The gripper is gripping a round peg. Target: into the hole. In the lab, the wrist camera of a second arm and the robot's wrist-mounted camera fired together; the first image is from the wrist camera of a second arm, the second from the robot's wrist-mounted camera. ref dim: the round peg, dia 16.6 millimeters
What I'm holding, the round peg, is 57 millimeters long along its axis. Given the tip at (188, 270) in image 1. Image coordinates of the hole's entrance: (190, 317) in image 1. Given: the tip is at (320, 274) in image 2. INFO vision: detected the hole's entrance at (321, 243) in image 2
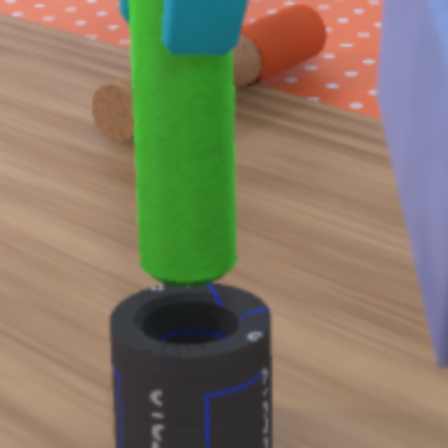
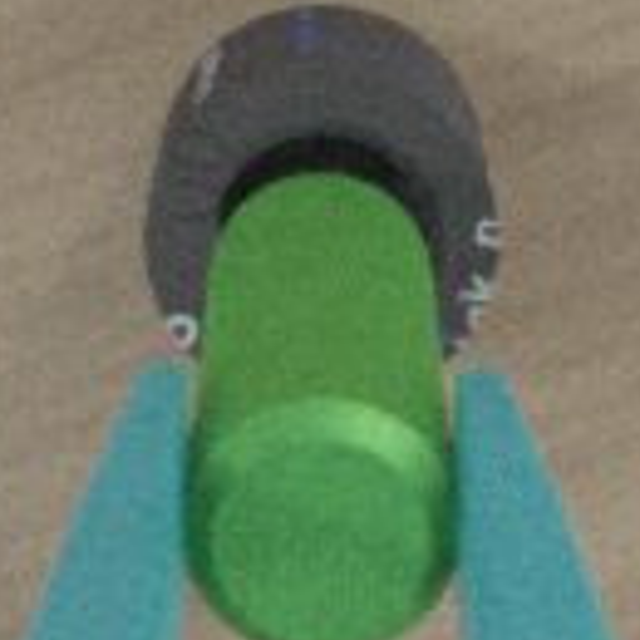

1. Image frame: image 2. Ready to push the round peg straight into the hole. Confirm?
Yes. It's lined up and straight, so guide it straight in.
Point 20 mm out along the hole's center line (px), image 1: (187, 209)
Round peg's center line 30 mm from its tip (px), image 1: (183, 102)
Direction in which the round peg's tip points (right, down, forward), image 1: [0.03, 0.96, 0.29]
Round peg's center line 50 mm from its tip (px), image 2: (321, 504)
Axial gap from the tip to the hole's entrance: 8.9 mm
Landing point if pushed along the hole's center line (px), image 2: (320, 242)
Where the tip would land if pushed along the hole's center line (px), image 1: (190, 317)
